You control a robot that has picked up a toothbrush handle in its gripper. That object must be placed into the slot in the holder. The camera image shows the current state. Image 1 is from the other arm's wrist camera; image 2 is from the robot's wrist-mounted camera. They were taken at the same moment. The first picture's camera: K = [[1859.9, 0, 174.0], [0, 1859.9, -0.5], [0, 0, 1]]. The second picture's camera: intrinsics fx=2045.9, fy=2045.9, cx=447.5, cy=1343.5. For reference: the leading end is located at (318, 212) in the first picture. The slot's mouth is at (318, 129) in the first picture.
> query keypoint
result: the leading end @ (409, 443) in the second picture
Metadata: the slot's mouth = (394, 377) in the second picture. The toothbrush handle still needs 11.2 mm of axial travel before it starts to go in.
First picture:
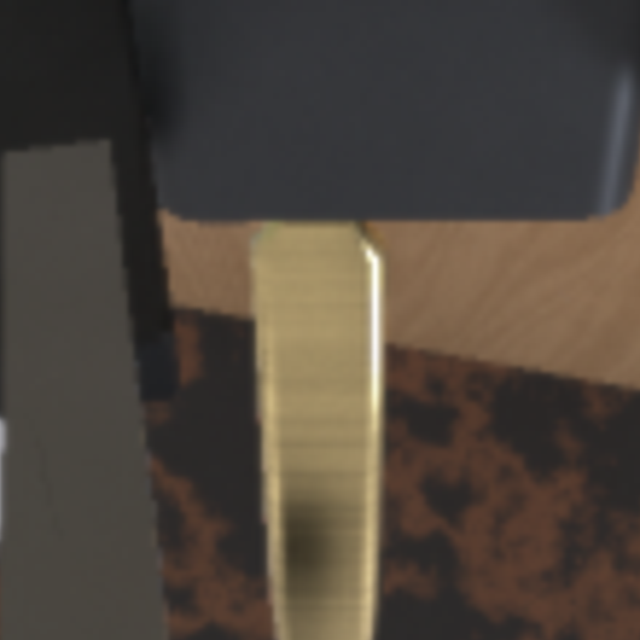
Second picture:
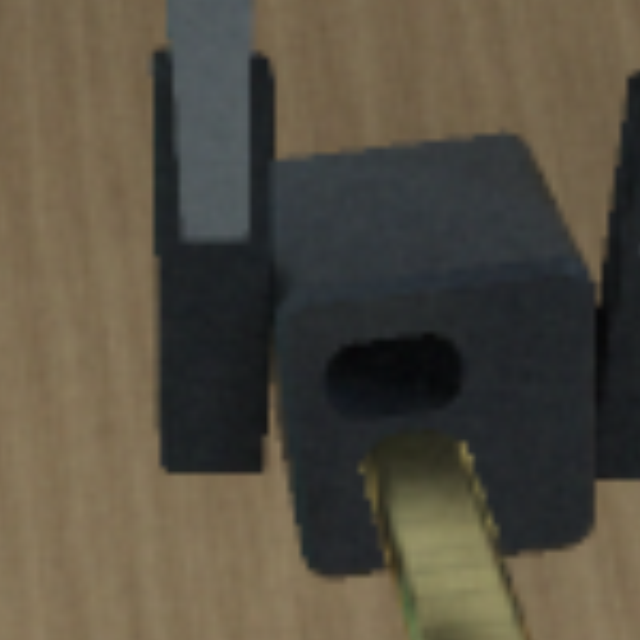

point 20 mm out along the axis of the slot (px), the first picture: (319, 300)
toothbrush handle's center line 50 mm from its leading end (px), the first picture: (323, 551)
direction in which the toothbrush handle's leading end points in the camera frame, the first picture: [-0.06, -0.71, -0.70]
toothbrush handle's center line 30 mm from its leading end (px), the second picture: (454, 593)
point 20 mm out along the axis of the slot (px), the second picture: (420, 467)
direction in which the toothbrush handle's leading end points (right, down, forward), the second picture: [-0.15, -0.73, 0.66]
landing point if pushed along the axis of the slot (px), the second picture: (395, 393)
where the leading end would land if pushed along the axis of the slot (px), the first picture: (317, 112)
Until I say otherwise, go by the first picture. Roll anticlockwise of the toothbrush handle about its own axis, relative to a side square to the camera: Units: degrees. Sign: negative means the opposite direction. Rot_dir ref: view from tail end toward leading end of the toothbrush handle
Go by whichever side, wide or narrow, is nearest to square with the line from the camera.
0
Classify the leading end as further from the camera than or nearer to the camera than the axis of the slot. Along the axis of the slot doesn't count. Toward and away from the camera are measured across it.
further
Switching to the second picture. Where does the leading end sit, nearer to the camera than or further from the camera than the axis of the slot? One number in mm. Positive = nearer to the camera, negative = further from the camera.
-1.6
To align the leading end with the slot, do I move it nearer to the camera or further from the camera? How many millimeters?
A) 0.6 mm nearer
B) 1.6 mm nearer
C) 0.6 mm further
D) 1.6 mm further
B
